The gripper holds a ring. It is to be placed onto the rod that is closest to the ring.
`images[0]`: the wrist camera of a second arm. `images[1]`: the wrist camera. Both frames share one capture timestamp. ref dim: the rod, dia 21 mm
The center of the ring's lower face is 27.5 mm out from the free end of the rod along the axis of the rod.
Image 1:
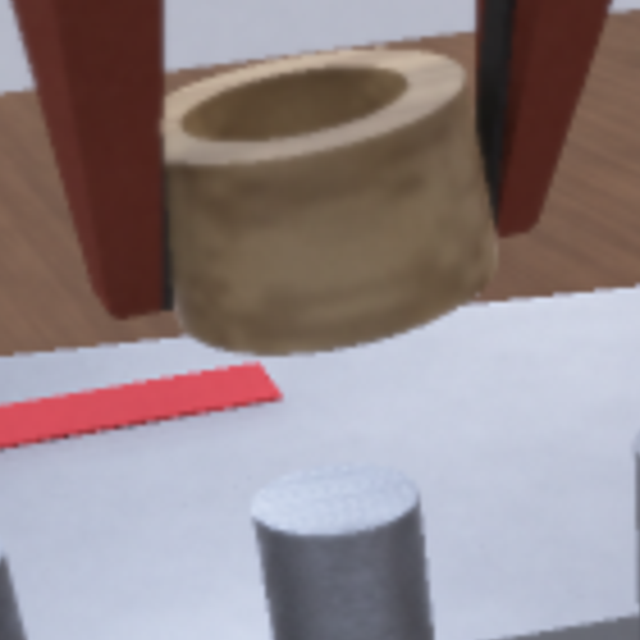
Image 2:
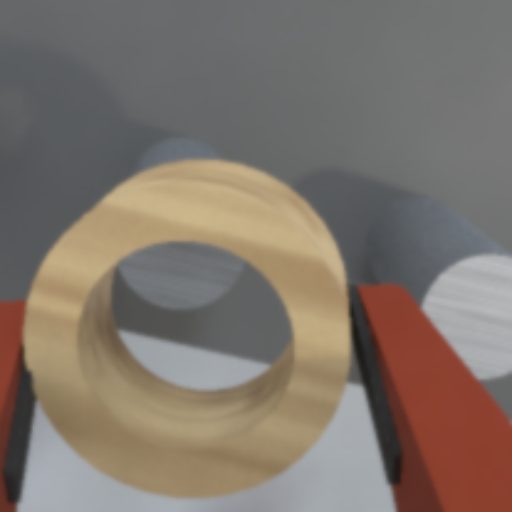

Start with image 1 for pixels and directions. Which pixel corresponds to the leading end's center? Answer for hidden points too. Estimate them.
(340, 285)
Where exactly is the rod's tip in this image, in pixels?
(336, 497)
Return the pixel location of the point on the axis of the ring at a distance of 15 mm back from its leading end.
(309, 161)
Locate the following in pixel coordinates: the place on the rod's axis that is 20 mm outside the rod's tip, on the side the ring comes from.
(316, 347)
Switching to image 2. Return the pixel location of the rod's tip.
(180, 245)
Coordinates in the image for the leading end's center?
(204, 300)
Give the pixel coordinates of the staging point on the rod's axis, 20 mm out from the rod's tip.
(180, 274)
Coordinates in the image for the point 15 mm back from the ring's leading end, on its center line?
(191, 332)
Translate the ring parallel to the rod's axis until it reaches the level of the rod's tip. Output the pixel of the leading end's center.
(201, 256)
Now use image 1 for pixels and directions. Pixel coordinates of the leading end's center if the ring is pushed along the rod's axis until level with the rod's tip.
(365, 496)
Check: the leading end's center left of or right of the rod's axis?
Right
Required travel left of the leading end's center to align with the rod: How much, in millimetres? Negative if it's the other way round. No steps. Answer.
4
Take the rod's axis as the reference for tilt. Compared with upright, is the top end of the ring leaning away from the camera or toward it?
toward
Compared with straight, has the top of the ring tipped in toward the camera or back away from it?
It has tipped 2.7 degrees in toward the camera.
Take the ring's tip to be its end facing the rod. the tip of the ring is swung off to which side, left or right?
right
